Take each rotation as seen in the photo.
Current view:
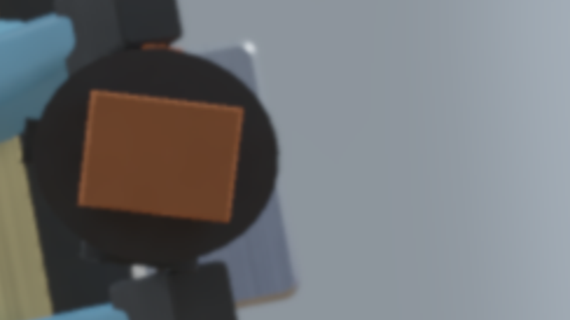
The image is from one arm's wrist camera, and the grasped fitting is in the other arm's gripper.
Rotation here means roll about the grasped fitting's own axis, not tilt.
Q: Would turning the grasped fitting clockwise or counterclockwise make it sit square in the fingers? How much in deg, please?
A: Counterclockwise, 17°

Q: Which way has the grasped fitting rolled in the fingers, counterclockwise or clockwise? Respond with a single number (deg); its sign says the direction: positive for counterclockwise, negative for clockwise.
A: -17

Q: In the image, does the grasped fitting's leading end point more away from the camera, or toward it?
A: Toward
